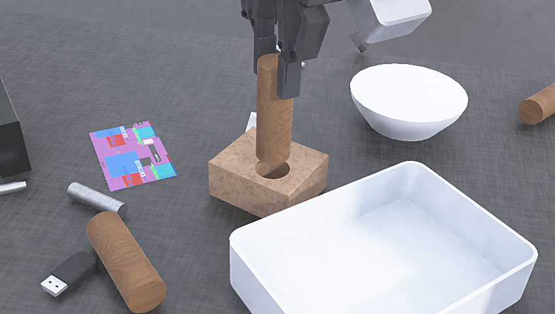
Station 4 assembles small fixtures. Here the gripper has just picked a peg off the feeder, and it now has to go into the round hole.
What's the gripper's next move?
It's lined up and straight, so push it straight in.
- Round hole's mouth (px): [272, 168]
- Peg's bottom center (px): [272, 153]
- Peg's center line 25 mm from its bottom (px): [274, 124]
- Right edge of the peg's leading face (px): [289, 154]
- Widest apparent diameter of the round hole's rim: 35 px
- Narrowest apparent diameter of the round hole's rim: 21 px
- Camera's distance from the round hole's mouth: 43.2 cm
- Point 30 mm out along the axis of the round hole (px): [273, 134]
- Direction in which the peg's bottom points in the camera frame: [-0.04, 0.81, 0.58]
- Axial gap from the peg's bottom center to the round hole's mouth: 13 mm
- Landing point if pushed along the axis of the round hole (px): [272, 168]
